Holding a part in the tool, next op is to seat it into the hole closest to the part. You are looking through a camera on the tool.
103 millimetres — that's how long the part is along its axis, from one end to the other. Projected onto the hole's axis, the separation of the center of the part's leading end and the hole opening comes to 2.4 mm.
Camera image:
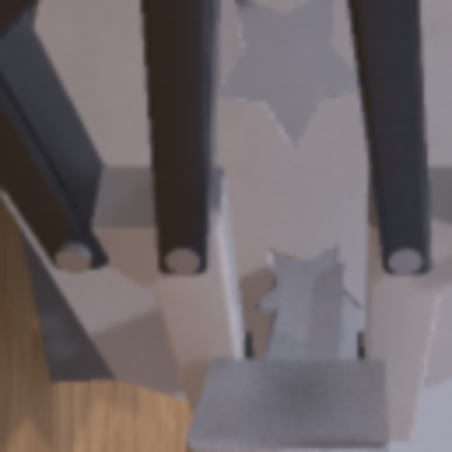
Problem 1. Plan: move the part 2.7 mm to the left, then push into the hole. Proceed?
No. Roll the part 3 degrees anticlockwise, as seen from its rear end. Then make that move, and push it straight in.
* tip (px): (317, 298)
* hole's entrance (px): (305, 293)
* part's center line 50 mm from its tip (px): (306, 383)
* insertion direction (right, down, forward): [0.01, -0.44, 0.90]
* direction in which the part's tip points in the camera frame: [0.01, -0.45, 0.89]
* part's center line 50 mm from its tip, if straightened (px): (309, 381)
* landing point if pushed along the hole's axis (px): (317, 294)
